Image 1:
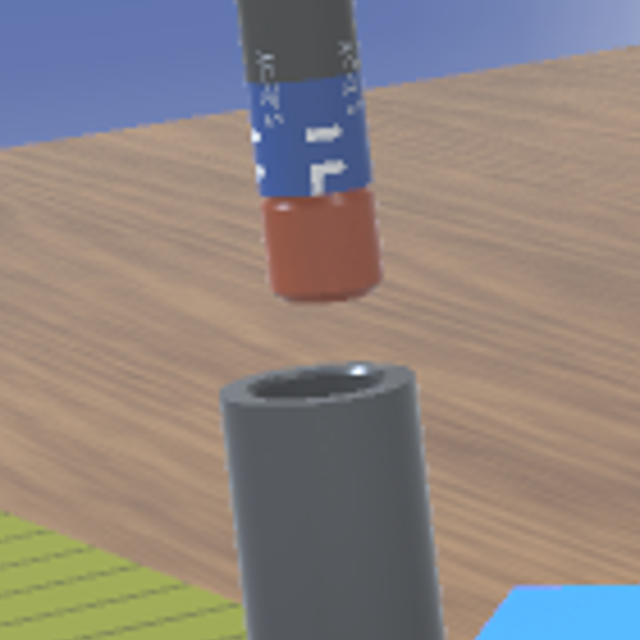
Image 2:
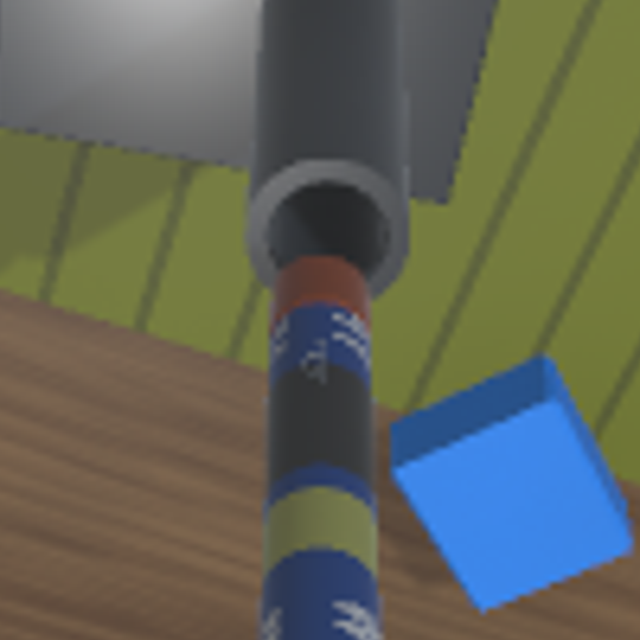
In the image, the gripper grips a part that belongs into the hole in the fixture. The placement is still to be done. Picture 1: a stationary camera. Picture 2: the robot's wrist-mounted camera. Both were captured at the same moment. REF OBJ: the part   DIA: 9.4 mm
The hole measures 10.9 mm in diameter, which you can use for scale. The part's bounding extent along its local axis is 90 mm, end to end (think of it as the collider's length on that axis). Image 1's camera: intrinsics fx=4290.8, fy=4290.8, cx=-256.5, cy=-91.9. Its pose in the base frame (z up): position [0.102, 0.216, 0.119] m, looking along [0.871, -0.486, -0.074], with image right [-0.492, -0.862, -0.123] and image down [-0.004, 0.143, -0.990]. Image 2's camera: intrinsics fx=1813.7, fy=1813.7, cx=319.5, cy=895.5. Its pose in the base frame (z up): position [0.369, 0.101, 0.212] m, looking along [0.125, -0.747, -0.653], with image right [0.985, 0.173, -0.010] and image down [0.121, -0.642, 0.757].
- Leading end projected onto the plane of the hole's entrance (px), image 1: x=338, y=379
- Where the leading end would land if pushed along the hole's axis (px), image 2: x=320, y=255
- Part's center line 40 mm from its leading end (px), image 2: x=320, y=566
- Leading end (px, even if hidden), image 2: x=320, y=294
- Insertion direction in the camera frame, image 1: [0.12, 0.99, 0.07]
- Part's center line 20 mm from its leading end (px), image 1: x=300, y=53
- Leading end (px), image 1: x=328, y=295
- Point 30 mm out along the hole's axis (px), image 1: x=275, y=20
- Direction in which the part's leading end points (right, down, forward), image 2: [0.00, -0.76, 0.65]
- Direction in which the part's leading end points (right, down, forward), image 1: [0.12, 0.99, 0.06]
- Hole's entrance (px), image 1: x=316, y=383
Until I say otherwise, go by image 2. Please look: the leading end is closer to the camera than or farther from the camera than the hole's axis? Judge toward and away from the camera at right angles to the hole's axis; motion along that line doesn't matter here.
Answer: Farther
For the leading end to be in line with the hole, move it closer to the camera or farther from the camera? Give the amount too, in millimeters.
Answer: Closer, 1.8 mm
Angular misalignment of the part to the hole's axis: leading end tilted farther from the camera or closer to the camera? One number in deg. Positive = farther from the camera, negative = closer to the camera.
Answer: -1
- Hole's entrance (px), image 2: x=327, y=238
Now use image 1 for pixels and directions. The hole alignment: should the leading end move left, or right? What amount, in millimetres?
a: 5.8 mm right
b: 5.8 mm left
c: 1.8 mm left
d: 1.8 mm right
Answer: c
